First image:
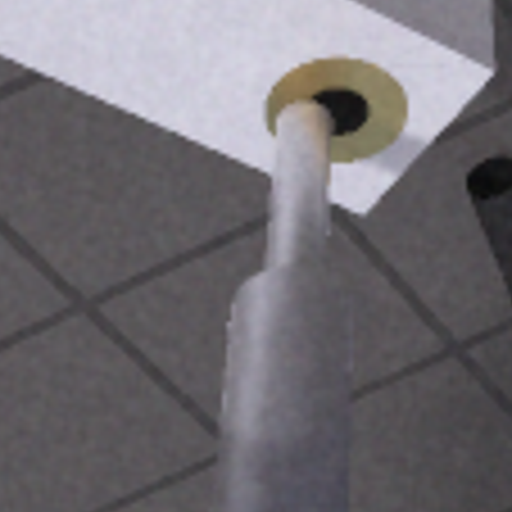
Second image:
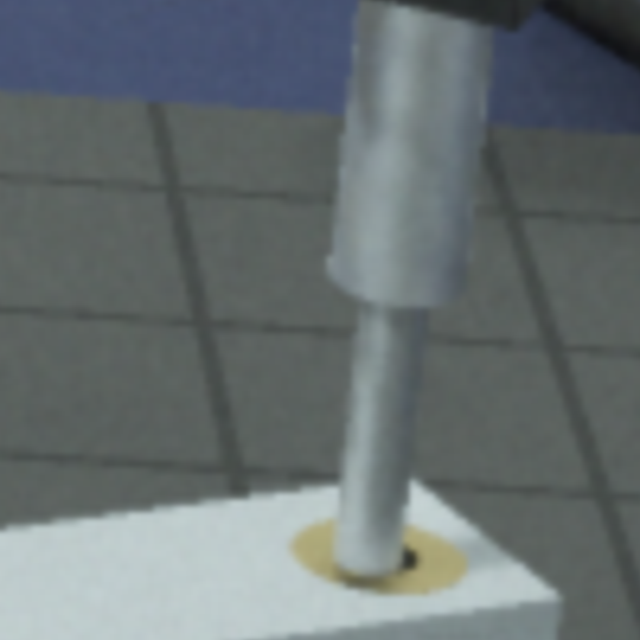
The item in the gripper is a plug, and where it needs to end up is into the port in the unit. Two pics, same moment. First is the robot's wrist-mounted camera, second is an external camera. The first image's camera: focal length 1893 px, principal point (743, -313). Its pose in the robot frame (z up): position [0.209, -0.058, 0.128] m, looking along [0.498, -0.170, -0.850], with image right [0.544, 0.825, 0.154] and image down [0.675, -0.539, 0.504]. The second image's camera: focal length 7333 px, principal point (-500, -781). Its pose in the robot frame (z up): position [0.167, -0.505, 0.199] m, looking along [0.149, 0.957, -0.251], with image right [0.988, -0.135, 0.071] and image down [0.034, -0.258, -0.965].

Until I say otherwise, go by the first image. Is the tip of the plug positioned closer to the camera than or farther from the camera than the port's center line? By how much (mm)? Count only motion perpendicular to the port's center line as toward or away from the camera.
0 mm

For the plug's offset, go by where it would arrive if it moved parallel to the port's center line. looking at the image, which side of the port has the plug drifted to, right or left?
left

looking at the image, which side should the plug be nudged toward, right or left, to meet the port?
right

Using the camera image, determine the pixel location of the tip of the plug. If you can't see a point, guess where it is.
(304, 116)

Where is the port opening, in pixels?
(336, 111)

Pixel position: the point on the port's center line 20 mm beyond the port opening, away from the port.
(328, 325)

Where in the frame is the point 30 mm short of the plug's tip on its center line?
(283, 463)

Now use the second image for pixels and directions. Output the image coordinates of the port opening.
(378, 556)

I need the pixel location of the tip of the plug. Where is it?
(366, 568)

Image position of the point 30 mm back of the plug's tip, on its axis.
(418, 84)

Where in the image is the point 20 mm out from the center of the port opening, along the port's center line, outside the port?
(413, 237)

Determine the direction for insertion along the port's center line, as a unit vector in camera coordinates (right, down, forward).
[-0.07, 0.97, 0.25]

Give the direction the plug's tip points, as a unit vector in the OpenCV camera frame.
[-0.07, 0.97, 0.25]

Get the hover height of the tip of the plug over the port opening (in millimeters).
0 mm

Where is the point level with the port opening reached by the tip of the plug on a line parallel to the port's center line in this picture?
(365, 570)

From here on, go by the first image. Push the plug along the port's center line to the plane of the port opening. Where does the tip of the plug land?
(304, 114)

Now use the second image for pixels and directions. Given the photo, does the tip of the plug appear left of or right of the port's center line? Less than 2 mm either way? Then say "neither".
neither

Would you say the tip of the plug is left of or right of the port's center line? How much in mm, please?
left, 1 mm

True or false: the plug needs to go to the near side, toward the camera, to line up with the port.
False

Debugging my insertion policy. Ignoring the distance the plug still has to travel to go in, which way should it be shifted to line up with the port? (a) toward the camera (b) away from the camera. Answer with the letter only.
b
